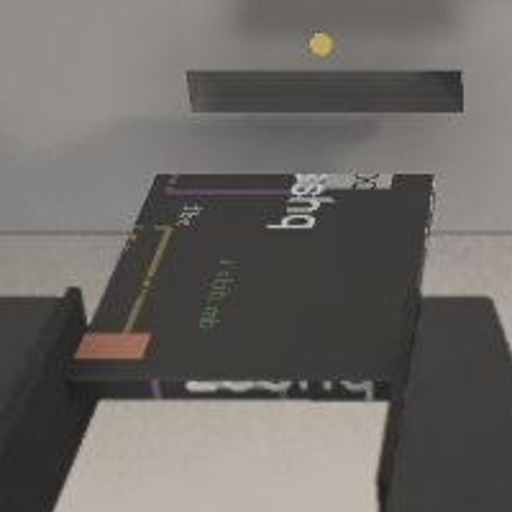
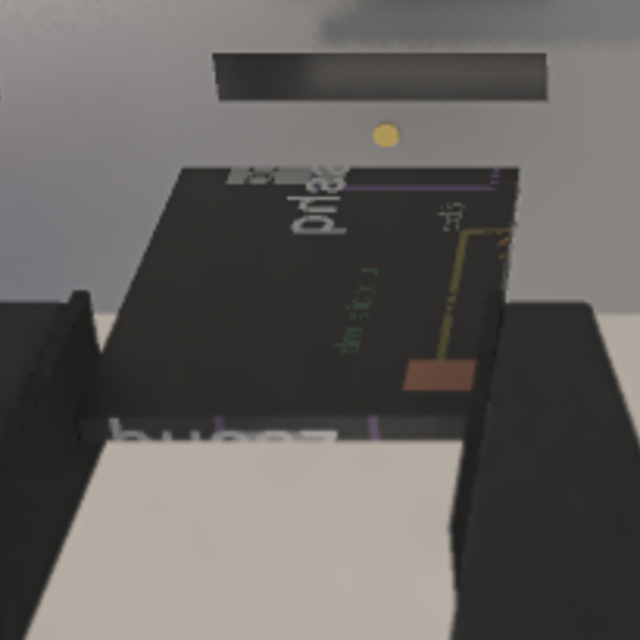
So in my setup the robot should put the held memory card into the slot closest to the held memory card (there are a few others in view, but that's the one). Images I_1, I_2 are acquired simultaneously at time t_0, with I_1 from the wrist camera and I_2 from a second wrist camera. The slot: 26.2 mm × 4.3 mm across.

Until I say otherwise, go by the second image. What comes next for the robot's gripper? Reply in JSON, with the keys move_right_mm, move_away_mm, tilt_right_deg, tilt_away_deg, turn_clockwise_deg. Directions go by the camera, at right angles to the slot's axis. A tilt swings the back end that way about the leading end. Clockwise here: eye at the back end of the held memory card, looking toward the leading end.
{"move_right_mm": -0.1, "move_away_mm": 0.5, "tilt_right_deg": 0, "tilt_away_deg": 0, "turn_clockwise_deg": 0}
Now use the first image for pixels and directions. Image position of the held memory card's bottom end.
[297, 183]
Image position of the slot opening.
[325, 91]
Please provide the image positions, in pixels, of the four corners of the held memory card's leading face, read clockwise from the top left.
[157, 172], [434, 173], [435, 194], [160, 194]
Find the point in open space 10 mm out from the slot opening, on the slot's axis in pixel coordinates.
[312, 138]
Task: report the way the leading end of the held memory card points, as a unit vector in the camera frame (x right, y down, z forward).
[0.00, -0.56, 0.83]
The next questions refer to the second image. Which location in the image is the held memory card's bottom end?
[352, 178]
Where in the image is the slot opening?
[381, 77]
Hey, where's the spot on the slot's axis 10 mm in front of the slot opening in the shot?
[364, 133]
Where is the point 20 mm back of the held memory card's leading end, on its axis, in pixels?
[310, 323]
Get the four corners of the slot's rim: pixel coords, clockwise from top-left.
[211, 52], [546, 52], [548, 102], [218, 102]
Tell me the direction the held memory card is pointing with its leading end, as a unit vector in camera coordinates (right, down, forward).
[0.00, -0.55, 0.84]
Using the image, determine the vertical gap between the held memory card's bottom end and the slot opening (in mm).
18
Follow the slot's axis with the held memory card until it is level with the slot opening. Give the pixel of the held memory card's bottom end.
[384, 72]
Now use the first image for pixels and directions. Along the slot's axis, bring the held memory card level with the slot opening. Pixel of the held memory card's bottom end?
[323, 95]
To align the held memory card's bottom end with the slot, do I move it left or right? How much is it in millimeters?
0 mm
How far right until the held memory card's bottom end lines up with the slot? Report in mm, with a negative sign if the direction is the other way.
0
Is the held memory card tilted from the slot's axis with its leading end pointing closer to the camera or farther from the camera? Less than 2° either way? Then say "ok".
ok
